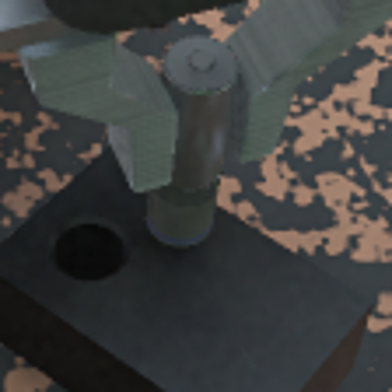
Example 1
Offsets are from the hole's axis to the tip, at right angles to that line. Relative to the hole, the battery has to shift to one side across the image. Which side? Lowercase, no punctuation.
left

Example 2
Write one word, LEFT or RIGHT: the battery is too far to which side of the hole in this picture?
RIGHT

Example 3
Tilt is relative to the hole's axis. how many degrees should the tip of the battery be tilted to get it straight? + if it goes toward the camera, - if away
+3.7°

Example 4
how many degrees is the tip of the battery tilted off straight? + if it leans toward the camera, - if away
-3.7°

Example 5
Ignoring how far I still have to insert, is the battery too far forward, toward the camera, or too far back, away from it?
It's too far back.
